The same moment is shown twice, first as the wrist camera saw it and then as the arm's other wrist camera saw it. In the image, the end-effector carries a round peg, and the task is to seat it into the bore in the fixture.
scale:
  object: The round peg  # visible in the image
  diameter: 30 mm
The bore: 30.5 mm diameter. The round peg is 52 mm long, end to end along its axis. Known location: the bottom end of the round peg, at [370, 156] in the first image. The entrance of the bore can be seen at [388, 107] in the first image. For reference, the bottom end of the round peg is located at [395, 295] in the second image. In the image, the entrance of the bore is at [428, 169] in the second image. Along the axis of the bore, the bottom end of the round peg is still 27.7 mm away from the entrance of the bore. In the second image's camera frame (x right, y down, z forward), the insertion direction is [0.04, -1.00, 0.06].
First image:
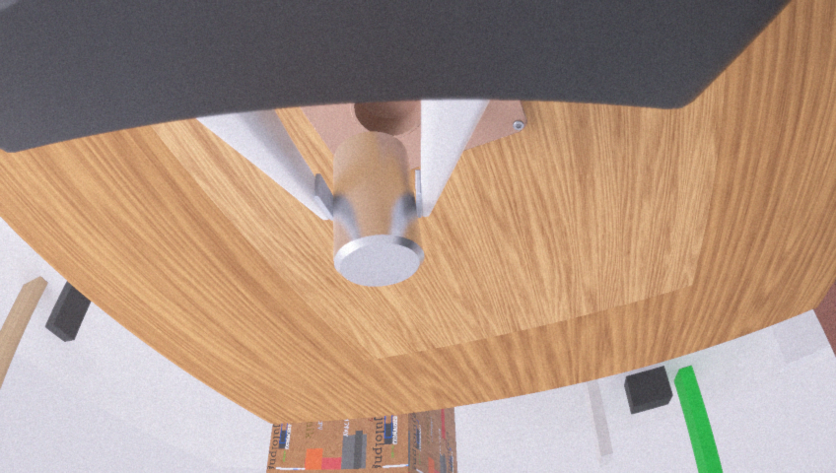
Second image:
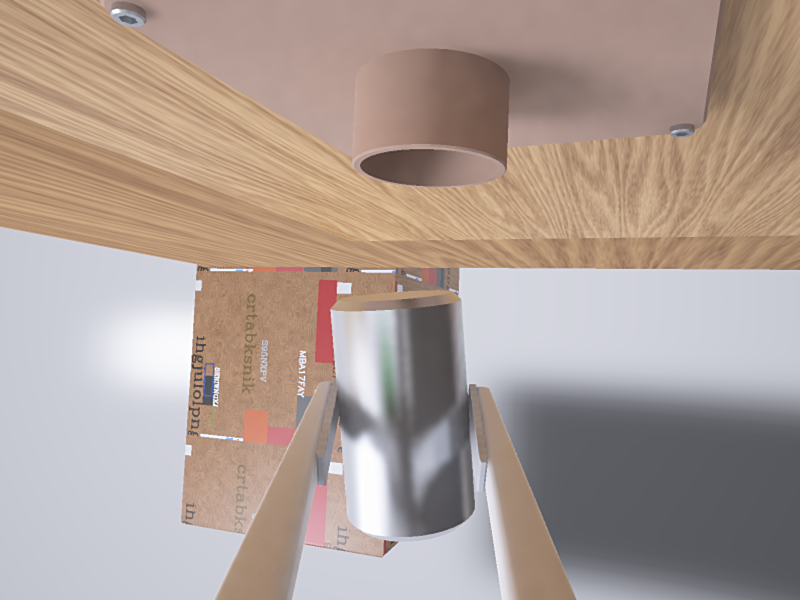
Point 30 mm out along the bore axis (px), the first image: [384, 146]
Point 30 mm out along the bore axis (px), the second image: [423, 305]
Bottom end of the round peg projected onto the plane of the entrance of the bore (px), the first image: [375, 121]
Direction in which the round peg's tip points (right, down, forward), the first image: [-0.13, -0.81, 0.58]
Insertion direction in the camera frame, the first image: [-0.01, -0.73, 0.68]
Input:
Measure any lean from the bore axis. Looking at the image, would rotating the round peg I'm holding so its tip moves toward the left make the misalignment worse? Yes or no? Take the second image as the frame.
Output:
Yes
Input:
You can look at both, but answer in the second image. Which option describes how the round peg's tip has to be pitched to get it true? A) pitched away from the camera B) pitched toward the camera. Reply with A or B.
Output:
A
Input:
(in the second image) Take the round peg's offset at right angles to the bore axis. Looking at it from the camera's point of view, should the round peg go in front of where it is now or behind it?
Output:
front
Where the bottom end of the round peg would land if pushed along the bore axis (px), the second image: [400, 176]
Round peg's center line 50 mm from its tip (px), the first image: [379, 261]
